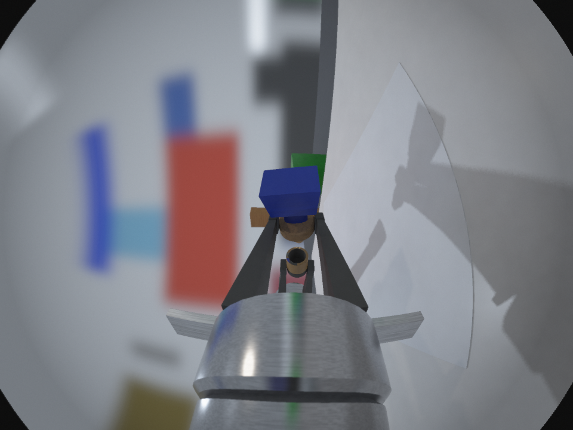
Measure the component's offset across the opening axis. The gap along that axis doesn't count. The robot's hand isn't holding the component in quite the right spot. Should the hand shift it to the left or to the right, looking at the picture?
It should shift it to the left.
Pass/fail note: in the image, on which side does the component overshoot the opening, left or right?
Right
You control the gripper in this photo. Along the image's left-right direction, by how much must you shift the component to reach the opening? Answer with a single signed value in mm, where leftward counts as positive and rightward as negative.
+2.2 mm
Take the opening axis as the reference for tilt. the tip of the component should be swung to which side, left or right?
left
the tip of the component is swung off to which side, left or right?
right
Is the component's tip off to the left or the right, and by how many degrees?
The right, 5°
